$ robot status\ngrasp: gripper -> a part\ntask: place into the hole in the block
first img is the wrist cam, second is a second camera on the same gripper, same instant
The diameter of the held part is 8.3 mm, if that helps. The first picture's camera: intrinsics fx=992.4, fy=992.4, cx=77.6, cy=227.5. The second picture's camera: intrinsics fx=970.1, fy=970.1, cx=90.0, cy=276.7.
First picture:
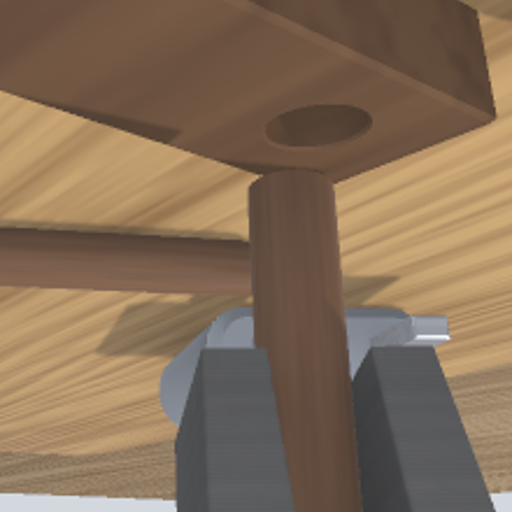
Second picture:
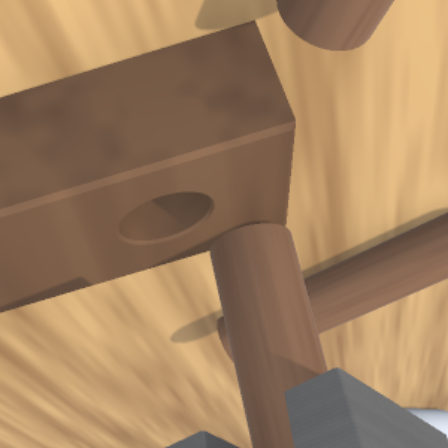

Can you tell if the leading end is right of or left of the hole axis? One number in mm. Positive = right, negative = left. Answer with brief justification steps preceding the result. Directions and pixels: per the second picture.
Leading end at (250, 244), hole at (165, 219)
Gap along the axis ≈ 0.6 mm
Pushed straight in, it lands at (248, 238)
Its miss has a component of 72.0 px right
Scale that way ≈ 10.55 px/mm
Offset = 72.0 / 10.55 = 6.8 mm
Answer: +6.8

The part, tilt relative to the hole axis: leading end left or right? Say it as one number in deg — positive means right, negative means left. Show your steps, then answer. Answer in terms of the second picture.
Leading end at (250, 244)
10 mm back along its center line: (272, 335)
If it were straight, that would be at (283, 334)
The difference has a component of 10.4 px left
At about 10.61 px/mm, that's 10.4 / 10.61 = 1.0 mm
Its tail end leans asin(1.0 / 10) = 6° that way, so its leading end points right
Answer: +6

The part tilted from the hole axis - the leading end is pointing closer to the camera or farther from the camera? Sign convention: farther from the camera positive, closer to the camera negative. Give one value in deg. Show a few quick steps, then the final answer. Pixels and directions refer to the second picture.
If it were straight, the part would be seen about 67° from end-on
It's seen about 64° from end-on
Its tail end leans 67 - 64 = 3° closer to the camera, so its leading end points farther from the camera
Answer: +3

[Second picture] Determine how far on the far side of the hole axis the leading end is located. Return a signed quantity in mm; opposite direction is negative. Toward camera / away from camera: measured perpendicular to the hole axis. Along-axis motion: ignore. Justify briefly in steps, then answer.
The second picture: leading end at (250, 244), hole at (165, 219)
The first picture: leading end at (290, 190), hole at (316, 128)
Let g be the gap along the axis, d the offset away from the second picture's camera, and s the offset to the right in the second picture
s ≈ 6.8 mm
In the second picture it looks 5.0 mm out along the axis: 0.9 g + 0.43 d - 0.02 s = 5.0
In the first picture it looks -3.1 mm across the axis (right is positive): -0.73 d + 0.68 s = -3.1
Solving: g = 0.7 mm, d = 10.6 mm
Answer: +10.6
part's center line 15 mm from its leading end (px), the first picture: (300, 336)
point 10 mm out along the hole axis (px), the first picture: (329, 239)
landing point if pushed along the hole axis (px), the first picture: (289, 184)

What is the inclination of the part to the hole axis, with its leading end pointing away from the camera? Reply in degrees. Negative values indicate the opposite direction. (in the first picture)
+6

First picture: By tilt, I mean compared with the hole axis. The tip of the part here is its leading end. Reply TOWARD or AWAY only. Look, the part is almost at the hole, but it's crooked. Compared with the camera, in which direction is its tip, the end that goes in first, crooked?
AWAY

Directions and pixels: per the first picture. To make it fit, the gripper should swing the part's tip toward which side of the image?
Left

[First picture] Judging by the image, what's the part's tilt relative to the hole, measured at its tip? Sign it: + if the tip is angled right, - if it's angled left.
2°
